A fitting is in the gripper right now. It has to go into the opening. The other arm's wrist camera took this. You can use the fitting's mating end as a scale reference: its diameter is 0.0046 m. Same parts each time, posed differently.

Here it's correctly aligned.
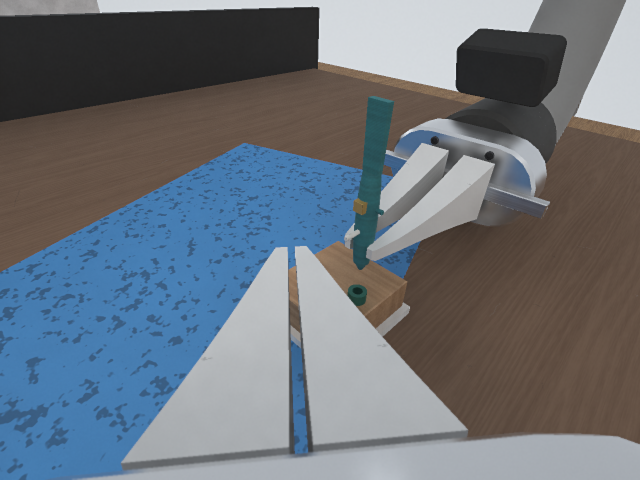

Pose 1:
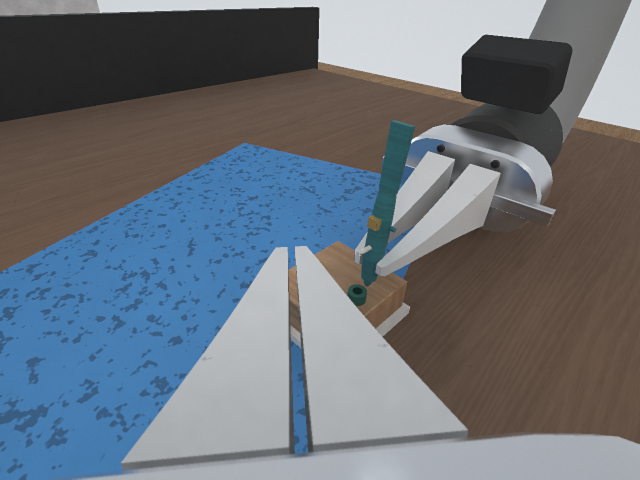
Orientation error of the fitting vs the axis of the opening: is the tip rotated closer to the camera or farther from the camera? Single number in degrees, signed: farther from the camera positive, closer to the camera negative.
-5.7
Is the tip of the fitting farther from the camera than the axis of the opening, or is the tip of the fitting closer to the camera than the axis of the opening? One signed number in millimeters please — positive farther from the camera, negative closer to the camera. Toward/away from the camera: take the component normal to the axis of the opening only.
-0.2

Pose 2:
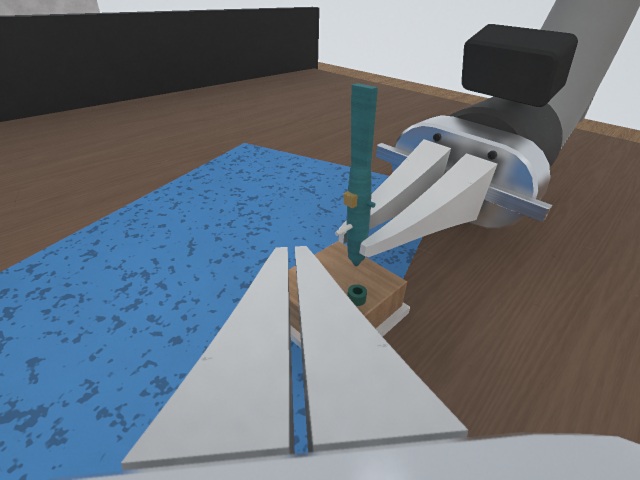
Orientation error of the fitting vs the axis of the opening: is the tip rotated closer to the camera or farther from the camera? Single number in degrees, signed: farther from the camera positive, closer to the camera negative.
-0.3
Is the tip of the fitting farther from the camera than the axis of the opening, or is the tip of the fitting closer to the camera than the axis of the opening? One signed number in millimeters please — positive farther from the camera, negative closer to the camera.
-3.5

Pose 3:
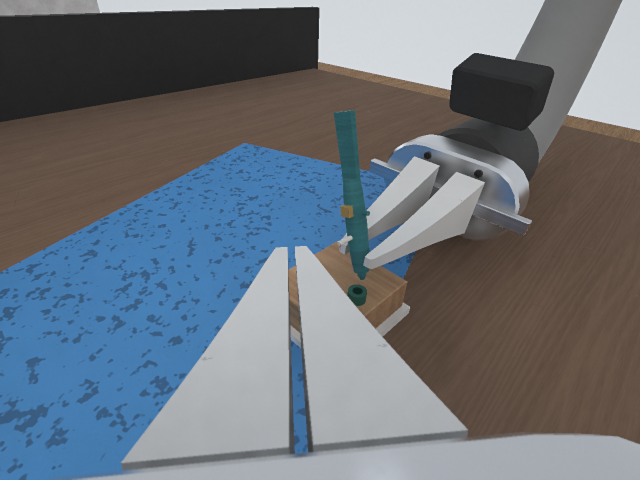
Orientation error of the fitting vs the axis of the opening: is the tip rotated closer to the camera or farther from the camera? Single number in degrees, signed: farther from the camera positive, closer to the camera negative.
-13.2
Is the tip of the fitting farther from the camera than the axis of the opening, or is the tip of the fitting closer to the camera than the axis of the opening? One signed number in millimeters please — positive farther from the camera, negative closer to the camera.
0.4

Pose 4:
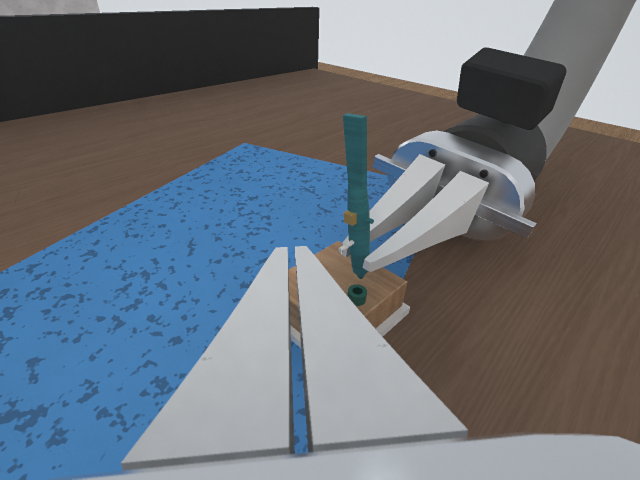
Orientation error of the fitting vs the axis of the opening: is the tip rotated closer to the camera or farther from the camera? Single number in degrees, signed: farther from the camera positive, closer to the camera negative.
-1.6
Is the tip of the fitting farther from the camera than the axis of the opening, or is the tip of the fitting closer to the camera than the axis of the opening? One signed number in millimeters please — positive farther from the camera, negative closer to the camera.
1.5

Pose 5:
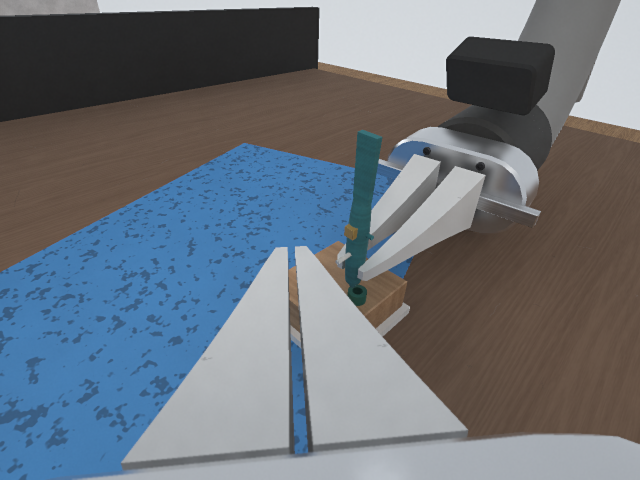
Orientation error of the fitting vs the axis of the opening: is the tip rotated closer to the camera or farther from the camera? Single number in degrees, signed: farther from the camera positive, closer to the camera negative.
2.1
